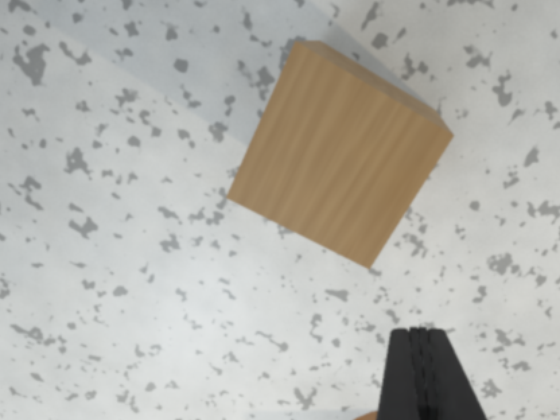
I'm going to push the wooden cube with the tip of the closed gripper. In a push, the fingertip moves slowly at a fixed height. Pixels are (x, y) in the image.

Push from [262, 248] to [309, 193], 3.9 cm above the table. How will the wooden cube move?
It slides along with almost no turn.
